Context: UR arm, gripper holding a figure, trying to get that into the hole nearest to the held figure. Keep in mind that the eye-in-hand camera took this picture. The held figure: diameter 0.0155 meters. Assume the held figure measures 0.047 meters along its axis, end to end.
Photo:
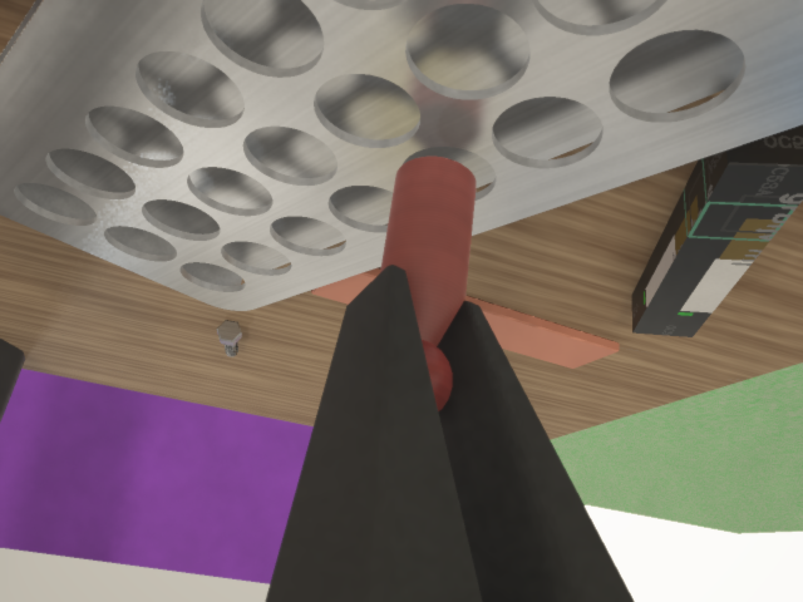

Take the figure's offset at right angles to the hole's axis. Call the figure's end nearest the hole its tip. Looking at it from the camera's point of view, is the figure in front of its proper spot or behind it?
front
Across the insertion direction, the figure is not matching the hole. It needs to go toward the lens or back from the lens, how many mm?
Back from the lens, 7.1 mm.
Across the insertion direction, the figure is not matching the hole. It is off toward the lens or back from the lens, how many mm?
Toward the lens, 7.1 mm.
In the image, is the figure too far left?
Yes
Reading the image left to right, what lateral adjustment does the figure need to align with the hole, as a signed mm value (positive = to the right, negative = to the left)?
+2.3 mm
